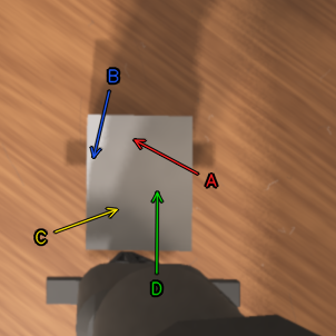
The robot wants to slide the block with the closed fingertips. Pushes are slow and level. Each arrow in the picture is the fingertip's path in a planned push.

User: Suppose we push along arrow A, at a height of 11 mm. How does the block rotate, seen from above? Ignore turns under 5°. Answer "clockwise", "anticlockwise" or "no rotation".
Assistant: anticlockwise

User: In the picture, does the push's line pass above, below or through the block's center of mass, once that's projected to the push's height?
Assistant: Above it

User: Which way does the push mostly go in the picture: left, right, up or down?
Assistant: left

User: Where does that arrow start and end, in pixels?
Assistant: From [197, 173] to [134, 140]
